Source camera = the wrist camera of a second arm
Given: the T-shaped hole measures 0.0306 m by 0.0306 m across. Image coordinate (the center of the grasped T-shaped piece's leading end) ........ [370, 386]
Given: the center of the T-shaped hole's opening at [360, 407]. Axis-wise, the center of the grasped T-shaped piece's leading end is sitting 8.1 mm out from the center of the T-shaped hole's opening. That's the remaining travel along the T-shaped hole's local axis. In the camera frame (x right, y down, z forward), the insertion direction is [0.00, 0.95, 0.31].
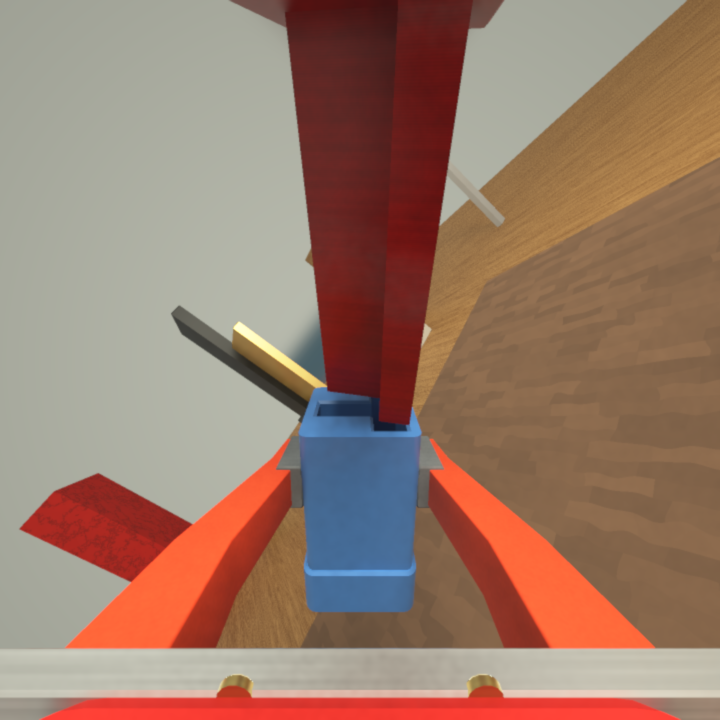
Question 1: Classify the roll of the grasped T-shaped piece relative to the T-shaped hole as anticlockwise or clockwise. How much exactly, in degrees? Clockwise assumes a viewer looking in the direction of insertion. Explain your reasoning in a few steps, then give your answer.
Across its leading end, its midline runs from [330, 381] to [412, 391]
Matched to the T-shaped hole, that would run from [329, 387] to [411, 386]
So it's rolled about 11° clockwise
Answer: clockwise, 11 degrees

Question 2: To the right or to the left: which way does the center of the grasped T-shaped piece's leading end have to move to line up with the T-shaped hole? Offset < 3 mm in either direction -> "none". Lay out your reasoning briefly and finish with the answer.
Leading end at [370, 386], T-shaped hole at [360, 407]
Gap along the axis ≈ 8.1 mm
Pushed straight in, it lands at [370, 407]
Its miss has a component of 10.5 px to the right
Scale that way ≈ 2.73 px/mm
Offset = 10.5 / 2.73 = 3.8 mm
Answer: left

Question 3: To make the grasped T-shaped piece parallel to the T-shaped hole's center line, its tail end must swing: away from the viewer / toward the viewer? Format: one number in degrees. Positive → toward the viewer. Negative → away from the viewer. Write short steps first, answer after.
If it were straight, the grasped T-shaped piece would be seen about 67° from end-on
It's seen about 45° from end-on
Its tail end leans 67 - 45 = 22° toward the viewer, so its leading end points away from the viewer
Answer: -22

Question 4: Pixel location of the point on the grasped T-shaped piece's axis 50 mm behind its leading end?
[373, 247]

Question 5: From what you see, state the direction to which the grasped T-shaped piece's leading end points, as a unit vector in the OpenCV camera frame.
[0.01, 0.76, 0.65]

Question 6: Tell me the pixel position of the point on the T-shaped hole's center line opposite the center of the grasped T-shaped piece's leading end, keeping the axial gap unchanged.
[360, 387]

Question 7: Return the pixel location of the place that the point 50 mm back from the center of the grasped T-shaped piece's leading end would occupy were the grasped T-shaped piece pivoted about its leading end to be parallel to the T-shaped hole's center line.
[372, 237]

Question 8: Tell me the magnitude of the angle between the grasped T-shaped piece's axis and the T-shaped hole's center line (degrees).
22 degrees
